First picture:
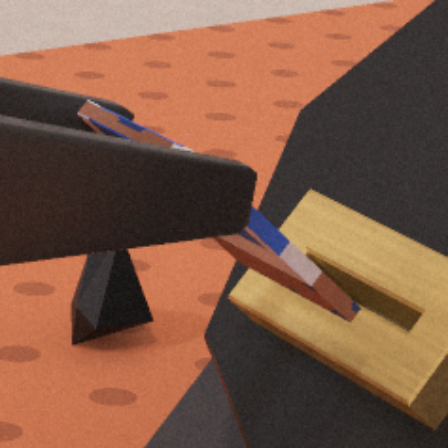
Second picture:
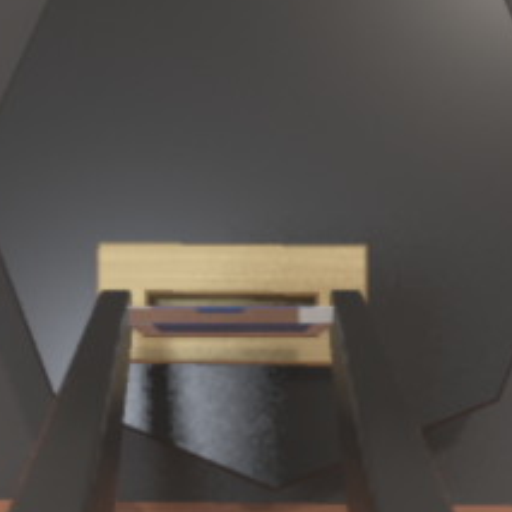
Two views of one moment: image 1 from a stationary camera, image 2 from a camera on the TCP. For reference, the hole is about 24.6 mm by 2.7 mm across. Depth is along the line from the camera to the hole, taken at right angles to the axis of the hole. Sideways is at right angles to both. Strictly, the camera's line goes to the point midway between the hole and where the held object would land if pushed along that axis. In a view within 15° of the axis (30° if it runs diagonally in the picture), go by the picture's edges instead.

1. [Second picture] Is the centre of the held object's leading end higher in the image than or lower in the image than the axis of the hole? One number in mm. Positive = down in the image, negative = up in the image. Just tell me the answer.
4.3
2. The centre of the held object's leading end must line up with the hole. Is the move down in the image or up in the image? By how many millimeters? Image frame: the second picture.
4.3 mm up
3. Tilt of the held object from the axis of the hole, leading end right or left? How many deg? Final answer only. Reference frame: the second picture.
0 deg
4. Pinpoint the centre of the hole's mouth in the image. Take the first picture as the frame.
[354, 288]
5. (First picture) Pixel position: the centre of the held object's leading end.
[298, 285]
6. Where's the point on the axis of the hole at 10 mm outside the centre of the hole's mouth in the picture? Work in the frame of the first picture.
[307, 243]
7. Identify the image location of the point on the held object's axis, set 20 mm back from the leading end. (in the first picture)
[197, 191]
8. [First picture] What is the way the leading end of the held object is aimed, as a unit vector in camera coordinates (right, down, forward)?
[0.56, 0.64, 0.53]
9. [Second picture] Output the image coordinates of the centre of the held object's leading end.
[230, 329]
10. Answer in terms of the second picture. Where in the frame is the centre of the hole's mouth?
[231, 303]
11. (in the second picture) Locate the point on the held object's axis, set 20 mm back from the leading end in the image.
[230, 321]
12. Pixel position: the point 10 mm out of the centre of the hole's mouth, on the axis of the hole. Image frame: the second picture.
[231, 297]
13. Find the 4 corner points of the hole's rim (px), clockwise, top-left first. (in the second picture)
[147, 292], [316, 294], [316, 313], [147, 311]
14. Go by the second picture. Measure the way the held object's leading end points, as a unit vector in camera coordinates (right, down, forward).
[0.00, 0.11, 0.99]
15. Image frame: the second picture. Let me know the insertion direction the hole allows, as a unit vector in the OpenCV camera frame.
[0.00, 0.11, 0.99]
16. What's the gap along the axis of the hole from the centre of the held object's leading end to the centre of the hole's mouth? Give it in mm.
7.1 mm
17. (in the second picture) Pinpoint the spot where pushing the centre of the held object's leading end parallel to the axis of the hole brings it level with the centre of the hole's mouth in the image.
[230, 332]
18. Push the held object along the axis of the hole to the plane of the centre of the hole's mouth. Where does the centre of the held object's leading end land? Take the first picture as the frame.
[332, 316]
